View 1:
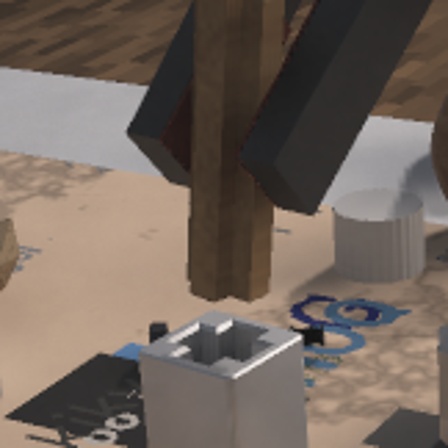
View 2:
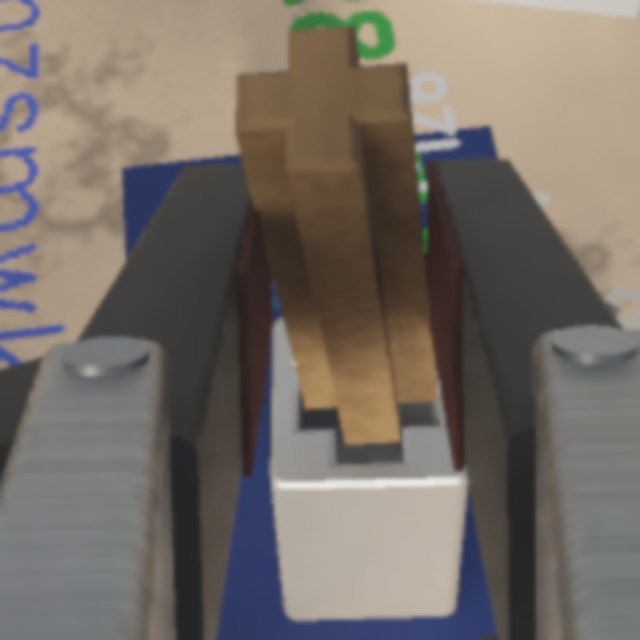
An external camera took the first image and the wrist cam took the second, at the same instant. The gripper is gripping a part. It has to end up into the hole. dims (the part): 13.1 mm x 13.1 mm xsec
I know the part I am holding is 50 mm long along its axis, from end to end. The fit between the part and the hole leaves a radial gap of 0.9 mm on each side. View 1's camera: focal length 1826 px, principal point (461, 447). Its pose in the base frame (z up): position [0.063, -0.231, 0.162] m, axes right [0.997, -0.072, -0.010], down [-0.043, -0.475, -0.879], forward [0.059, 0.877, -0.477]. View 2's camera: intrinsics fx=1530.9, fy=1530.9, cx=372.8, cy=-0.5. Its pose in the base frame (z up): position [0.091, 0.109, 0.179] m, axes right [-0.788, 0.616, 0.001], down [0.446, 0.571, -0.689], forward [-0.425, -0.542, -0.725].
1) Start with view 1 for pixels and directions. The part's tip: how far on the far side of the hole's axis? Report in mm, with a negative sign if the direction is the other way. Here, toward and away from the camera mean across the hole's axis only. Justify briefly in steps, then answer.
View 1: tip at (227, 289), hole at (220, 342)
View 2: tip at (371, 382), hole at (367, 394)
Let g be the gap along the axis, d the offset away from view 1's camera, and s the offset to the right in view 1
s ≈ 1.8 mm
In view 1 it looks 8.5 mm out along the axis: 0.91 g + 0.42 d = 8.5
In view 2 it looks 1.2 mm out along the axis: 0.49 g - 0.65 d - 0.58 s = 1.2
Solving: g = 8.1 mm, d = 2.7 mm
Answer: 2.7

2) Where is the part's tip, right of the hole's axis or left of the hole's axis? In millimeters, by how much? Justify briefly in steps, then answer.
Tip at (227, 289), hole at (220, 342)
Gap along the axis ≈ 8.2 mm
Pushed straight in, it lands at (231, 334)
Its miss has a component of 11.2 px right
Scale that way ≈ 6.07 px/mm
Offset = 11.2 / 6.07 = 1.8 mm
Answer: right, 1.8 mm

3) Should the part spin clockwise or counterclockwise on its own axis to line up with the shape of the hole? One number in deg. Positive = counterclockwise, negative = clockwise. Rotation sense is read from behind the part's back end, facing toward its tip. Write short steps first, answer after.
Across its tip, its midline runs from (199, 279) to (256, 299)
Matched to the hole, that would run from (199, 279) to (256, 299)
So it's rolled about 0°
Answer: 0

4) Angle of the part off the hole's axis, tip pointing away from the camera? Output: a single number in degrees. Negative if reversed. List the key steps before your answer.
If it were straight, the part would be seen about 67° from end-on
It's seen about 67° from end-on
Its back end leans 67 - 67 = 0°
Answer: 0

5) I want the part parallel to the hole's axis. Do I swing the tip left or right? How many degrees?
right, 6°

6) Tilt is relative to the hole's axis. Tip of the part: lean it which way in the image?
Right
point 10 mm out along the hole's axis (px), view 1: (216, 286)
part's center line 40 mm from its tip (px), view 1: (237, 50)
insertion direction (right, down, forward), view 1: [0.01, 0.88, 0.48]
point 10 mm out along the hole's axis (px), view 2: (367, 344)
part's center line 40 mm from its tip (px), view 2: (333, 164)
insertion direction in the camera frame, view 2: [0.00, 0.69, 0.72]
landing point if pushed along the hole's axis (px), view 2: (371, 422)

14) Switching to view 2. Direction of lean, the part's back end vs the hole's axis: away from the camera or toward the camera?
toward

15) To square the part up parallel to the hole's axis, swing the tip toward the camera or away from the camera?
toward
